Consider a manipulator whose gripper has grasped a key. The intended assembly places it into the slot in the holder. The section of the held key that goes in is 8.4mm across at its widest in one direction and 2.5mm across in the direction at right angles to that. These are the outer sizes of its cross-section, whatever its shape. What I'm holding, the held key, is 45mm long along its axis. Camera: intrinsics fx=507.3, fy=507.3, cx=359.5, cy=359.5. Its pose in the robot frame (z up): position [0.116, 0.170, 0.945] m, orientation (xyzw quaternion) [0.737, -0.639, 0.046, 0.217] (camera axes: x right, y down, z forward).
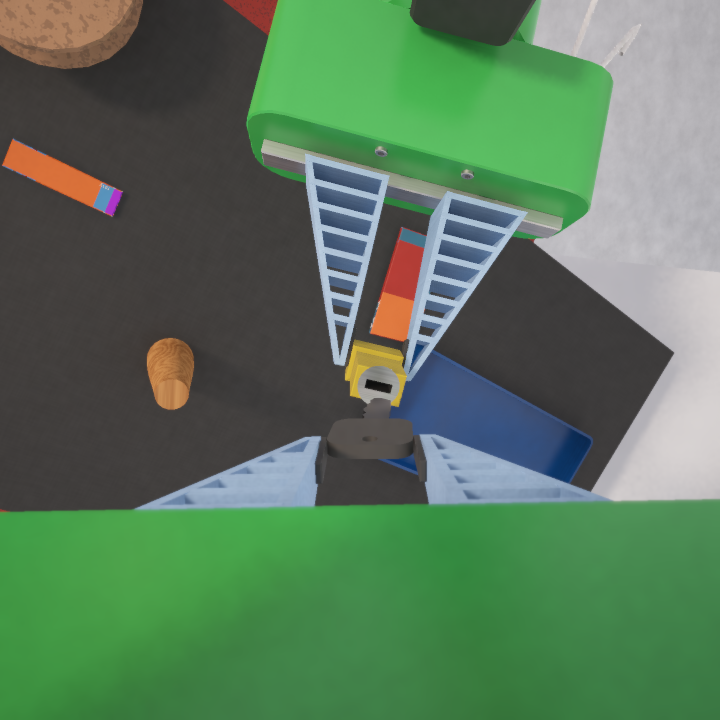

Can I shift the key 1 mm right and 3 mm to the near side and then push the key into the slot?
No. Swing the key's tail end 6° right and 3° to the far side, pivoting on its leading end. Twist it 15° clockwise, as seen from its tail end. Then make that move, and push it straight in.

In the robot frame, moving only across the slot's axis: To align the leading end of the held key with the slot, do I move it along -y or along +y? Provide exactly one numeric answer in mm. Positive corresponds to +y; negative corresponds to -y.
0

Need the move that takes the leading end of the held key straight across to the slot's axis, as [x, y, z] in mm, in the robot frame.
[2.9, -0.2, 0.0]

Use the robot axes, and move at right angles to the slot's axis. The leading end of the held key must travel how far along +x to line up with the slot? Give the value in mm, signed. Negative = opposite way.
+3

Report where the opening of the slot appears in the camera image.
(378, 386)

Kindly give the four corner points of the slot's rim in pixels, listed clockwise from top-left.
(366, 378), (392, 384), (390, 393), (364, 387)

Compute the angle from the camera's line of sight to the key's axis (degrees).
15°

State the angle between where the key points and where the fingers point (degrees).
5°

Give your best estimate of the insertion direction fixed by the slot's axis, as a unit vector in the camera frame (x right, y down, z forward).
[-0.03, -0.21, 0.98]

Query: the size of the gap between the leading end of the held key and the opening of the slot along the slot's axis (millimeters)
9 mm

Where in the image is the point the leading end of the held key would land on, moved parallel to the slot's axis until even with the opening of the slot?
(376, 394)
